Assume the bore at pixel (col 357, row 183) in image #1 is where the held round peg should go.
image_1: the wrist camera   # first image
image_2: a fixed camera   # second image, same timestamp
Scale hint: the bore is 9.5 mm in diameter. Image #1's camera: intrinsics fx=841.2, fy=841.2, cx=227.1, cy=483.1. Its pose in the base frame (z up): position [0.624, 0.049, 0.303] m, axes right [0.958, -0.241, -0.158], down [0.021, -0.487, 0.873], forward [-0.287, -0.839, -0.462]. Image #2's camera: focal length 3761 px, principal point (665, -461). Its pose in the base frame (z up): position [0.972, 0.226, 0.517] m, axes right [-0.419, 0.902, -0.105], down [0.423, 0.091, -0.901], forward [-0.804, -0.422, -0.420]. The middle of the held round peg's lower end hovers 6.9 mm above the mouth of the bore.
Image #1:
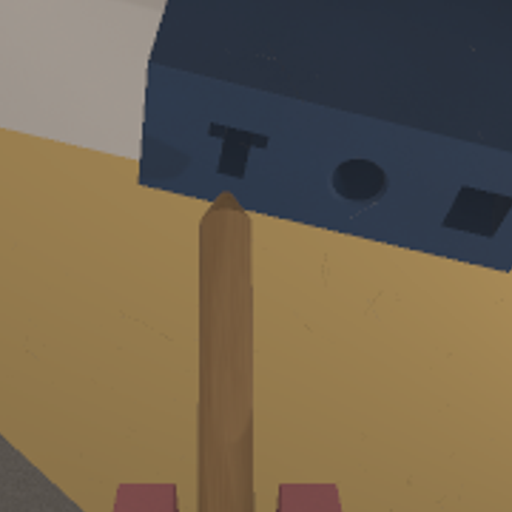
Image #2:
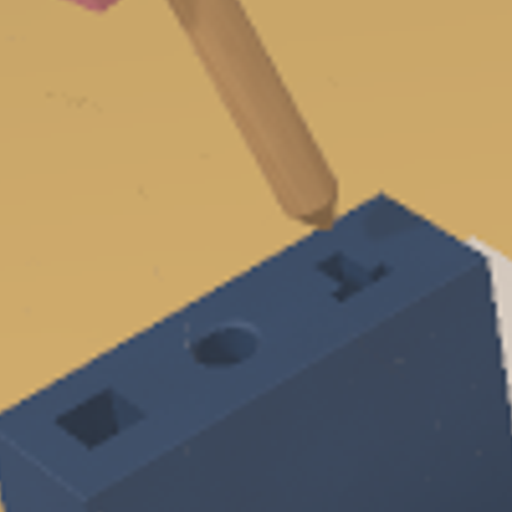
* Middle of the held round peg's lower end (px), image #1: (225, 194)
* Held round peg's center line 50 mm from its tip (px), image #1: (225, 468)
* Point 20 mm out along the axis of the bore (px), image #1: (347, 267)
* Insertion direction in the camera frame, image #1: [0.16, -0.87, 0.46]
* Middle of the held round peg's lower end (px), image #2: (327, 226)
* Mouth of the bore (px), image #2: (226, 343)
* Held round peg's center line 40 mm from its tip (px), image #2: (210, 13)
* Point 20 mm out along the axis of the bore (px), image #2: (205, 232)
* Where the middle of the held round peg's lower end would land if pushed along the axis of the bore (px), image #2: (333, 264)
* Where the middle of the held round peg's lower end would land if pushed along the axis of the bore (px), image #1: (231, 167)
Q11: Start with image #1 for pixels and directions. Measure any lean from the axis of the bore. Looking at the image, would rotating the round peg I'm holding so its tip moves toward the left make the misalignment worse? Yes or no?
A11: Yes
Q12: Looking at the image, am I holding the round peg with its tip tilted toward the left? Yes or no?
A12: Yes
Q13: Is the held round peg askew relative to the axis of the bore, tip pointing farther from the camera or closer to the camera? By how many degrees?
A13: Closer, 15 degrees
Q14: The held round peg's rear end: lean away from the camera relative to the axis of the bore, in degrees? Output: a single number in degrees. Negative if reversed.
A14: 15
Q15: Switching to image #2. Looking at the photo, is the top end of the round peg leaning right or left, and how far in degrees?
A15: Left, 17°
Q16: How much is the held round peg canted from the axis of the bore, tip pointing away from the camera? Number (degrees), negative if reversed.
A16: -6
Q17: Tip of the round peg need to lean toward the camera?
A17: No
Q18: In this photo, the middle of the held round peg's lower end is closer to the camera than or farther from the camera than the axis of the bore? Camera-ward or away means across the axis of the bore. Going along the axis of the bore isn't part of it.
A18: Farther
